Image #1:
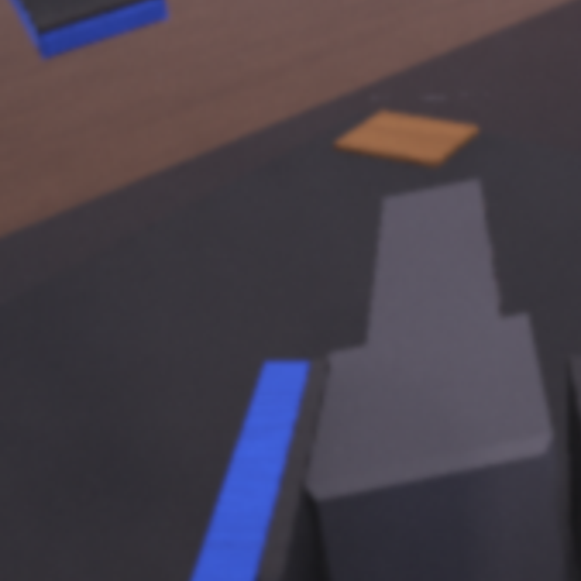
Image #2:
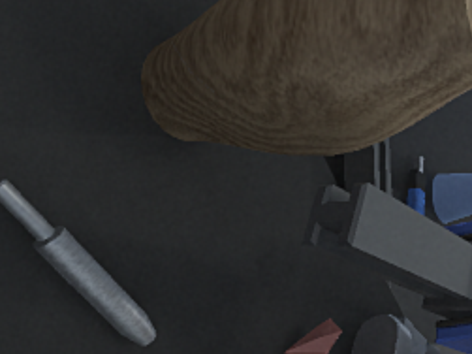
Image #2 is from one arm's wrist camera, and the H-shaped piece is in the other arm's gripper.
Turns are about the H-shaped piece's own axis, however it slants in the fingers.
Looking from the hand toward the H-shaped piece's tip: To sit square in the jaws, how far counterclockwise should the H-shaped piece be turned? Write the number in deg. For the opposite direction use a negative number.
-10

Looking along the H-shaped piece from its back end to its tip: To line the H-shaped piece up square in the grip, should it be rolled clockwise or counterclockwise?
Clockwise

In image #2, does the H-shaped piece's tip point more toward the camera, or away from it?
Toward
